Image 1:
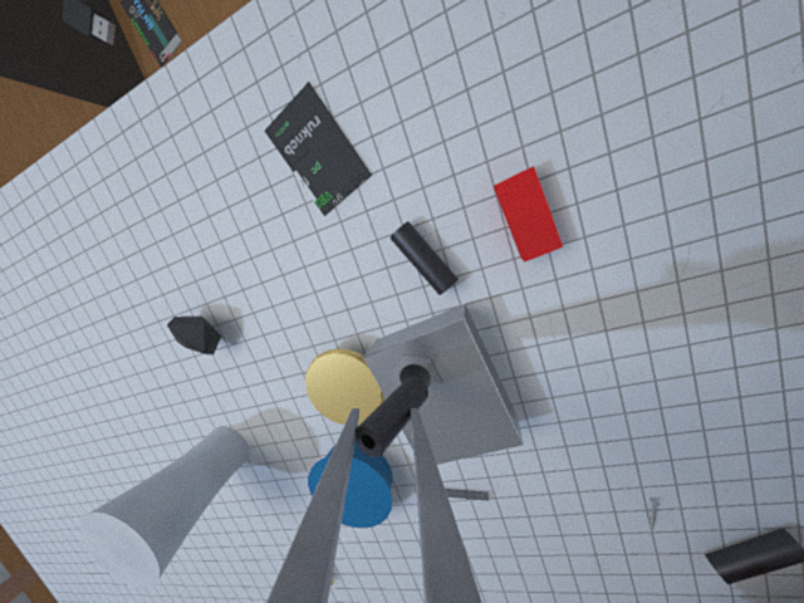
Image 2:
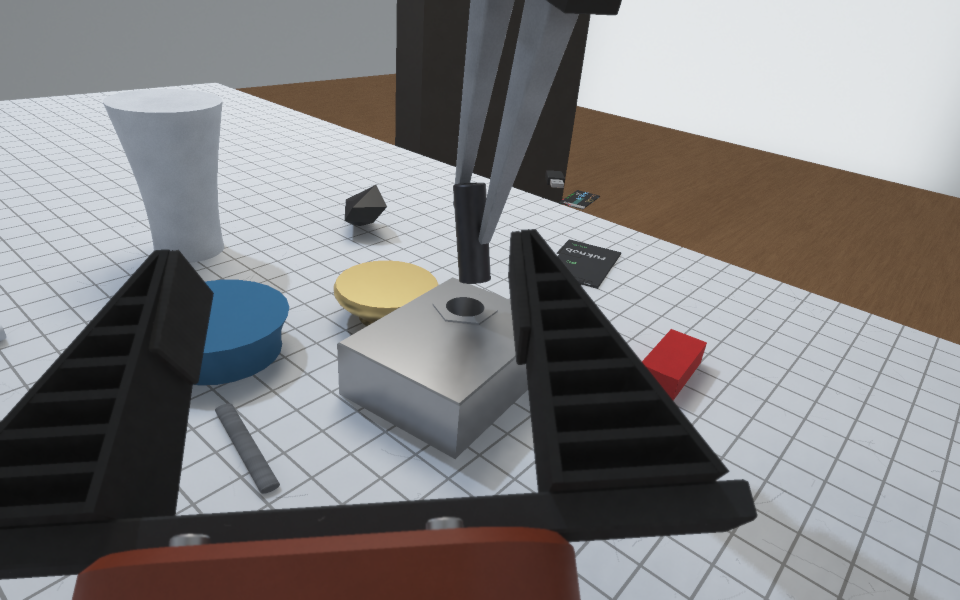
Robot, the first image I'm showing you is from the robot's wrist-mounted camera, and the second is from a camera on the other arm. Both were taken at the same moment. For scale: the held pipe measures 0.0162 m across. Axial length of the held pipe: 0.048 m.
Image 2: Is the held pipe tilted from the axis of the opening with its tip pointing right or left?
Right
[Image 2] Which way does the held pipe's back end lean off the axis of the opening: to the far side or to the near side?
Far side
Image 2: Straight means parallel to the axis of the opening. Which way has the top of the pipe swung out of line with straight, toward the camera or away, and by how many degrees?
Away from the camera, 14°
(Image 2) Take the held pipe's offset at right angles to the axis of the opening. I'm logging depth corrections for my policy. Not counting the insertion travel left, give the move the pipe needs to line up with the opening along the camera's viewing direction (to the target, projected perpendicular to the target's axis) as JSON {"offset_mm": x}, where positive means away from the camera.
{"offset_mm": 1.5}
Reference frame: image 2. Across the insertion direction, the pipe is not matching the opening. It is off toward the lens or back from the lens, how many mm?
Toward the lens, 1.5 mm.
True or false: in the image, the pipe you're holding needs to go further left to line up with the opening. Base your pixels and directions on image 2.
True
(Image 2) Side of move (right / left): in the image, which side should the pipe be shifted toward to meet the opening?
Left
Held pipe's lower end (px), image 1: (415, 389)
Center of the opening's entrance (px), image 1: (415, 378)
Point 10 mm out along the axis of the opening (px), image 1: (412, 386)
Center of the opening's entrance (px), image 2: (465, 306)
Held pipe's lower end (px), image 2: (475, 280)
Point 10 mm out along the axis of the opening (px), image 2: (466, 289)
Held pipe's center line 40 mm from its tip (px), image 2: (470, 201)
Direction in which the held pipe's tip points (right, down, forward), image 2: [0.05, 0.96, 0.27]
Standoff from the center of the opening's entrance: 16.9 mm
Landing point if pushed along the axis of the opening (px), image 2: (472, 308)
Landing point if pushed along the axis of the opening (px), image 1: (420, 375)
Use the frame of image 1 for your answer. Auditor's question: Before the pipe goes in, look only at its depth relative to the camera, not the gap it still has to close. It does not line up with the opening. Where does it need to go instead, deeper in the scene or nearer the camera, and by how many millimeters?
Deeper in the scene, 3.4 mm
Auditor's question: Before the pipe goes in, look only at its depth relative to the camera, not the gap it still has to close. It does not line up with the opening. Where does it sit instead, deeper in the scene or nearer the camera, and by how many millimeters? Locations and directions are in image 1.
Nearer the camera, 3.4 mm
